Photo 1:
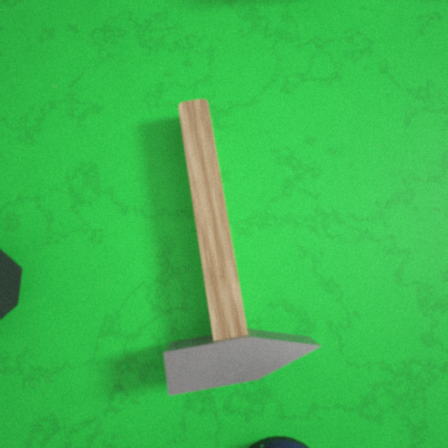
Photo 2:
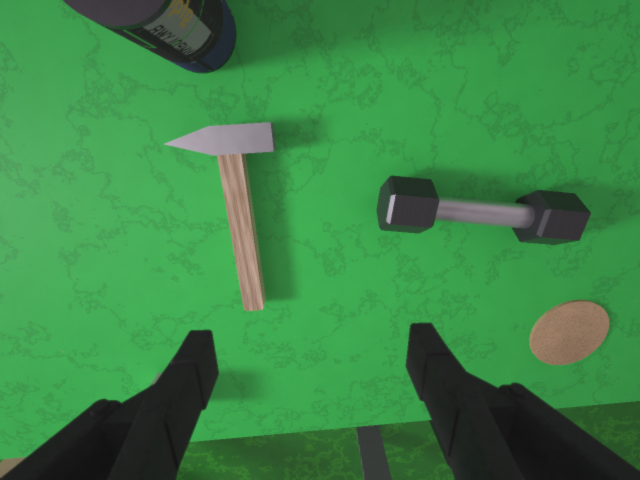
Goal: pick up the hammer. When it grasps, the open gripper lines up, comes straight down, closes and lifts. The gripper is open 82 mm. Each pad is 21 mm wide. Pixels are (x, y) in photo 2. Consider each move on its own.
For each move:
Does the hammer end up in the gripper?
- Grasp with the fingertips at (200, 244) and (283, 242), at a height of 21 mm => No.
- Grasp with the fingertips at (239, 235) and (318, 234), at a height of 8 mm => No.
